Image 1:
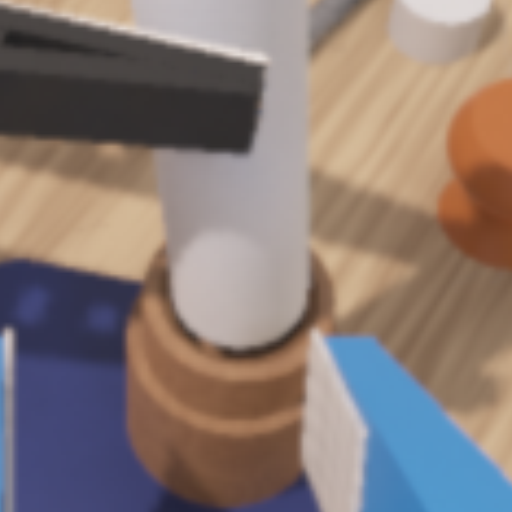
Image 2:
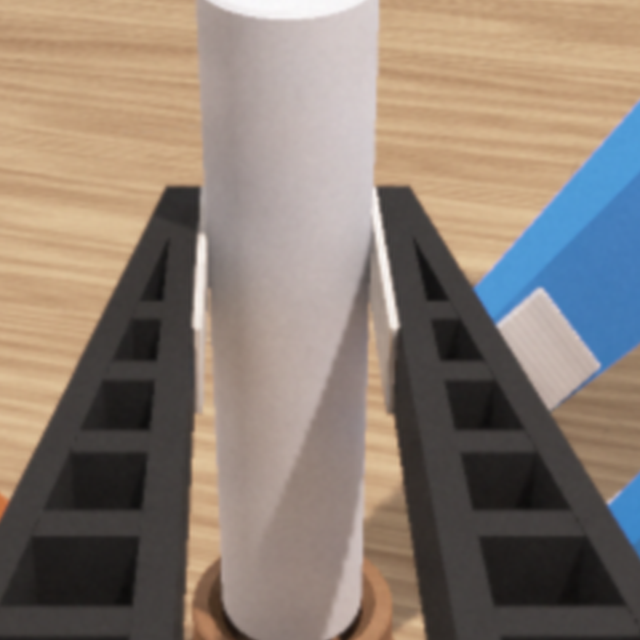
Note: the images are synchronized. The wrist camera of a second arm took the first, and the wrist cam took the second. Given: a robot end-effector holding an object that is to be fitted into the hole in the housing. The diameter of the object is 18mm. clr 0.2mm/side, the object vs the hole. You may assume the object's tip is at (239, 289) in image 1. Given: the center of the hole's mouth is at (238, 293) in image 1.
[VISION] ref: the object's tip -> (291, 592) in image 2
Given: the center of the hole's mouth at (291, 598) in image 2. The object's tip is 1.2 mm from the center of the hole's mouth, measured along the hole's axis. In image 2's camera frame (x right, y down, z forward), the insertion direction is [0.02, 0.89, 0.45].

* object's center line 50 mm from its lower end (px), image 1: (221, 37)
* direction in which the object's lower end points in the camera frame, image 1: [0.17, 0.63, 0.76]
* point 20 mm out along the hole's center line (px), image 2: (290, 475)
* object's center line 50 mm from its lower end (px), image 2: (289, 284)
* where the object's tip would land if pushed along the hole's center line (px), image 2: (291, 598)
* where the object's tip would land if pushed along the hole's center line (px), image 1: (238, 293)
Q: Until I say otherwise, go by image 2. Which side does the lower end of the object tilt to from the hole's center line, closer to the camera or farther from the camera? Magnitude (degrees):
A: farther, 7°
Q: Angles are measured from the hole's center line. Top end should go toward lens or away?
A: away
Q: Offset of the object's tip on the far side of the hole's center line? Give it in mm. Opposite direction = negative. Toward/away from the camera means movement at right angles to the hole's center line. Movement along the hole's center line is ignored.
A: 0
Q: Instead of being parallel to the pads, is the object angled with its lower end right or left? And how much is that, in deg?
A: right, 1°
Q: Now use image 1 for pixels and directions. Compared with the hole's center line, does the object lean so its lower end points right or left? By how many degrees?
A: right, 7°
